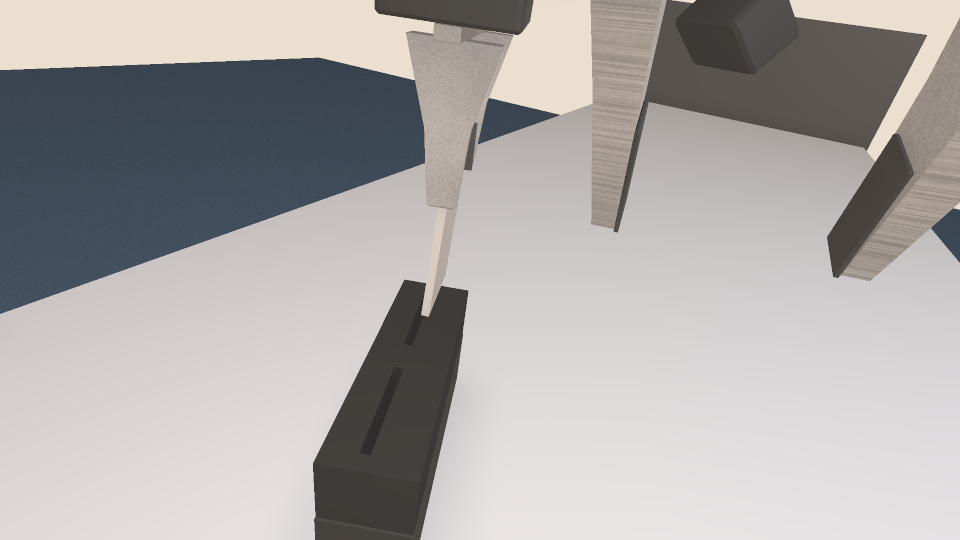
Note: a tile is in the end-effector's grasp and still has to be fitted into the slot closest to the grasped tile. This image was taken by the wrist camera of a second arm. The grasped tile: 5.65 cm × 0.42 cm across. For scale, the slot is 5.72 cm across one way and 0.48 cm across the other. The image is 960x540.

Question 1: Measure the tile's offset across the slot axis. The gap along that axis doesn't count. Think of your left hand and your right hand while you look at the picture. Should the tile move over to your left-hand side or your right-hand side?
It should move over to the left-hand side.

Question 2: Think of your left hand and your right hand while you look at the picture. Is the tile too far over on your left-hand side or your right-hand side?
It's too far over on the right-hand side.

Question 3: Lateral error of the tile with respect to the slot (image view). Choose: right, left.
Right

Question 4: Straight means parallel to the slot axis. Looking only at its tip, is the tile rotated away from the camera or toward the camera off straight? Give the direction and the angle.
Toward the camera, 5°

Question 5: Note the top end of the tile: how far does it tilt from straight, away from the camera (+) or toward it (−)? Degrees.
5°

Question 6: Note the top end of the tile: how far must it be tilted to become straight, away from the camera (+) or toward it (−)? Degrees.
-5°

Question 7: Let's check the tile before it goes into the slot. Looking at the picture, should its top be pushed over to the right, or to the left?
Left

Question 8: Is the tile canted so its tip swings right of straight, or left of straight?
Left
